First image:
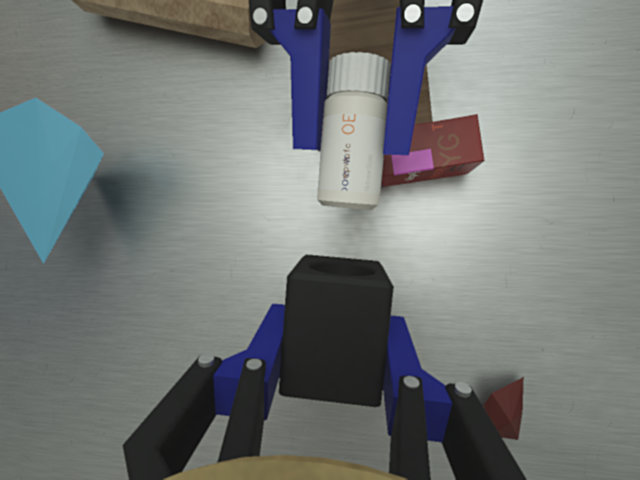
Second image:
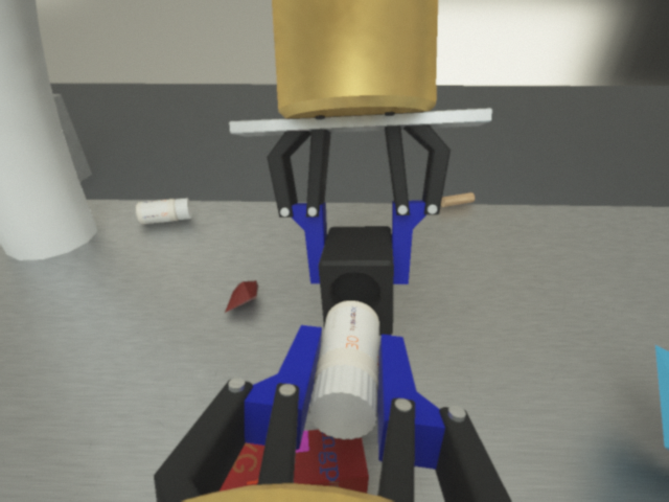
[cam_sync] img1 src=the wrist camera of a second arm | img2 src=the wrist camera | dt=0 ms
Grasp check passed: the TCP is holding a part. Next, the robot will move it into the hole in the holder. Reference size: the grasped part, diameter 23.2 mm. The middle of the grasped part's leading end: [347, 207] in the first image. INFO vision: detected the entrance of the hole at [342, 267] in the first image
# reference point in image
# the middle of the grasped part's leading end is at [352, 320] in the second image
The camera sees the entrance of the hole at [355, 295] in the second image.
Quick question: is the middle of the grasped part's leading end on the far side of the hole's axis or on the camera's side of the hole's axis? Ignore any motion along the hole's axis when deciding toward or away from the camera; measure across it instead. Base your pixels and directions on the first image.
camera's side
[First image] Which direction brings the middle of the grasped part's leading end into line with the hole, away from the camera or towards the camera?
away
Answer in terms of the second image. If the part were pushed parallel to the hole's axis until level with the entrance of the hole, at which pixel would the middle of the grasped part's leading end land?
[355, 291]
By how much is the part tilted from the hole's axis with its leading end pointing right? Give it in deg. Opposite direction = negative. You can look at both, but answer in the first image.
0
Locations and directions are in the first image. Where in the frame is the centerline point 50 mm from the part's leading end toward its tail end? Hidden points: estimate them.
[359, 68]
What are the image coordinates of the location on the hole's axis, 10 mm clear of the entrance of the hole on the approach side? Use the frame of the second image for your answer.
[354, 306]
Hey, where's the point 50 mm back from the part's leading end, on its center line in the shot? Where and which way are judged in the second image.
[343, 413]
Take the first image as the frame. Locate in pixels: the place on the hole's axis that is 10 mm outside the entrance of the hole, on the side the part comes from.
[344, 242]
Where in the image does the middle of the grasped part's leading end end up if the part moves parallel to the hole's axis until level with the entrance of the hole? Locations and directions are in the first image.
[341, 268]
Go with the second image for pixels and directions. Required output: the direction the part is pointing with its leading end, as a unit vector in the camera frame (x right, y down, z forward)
[0.11, -0.45, 0.89]
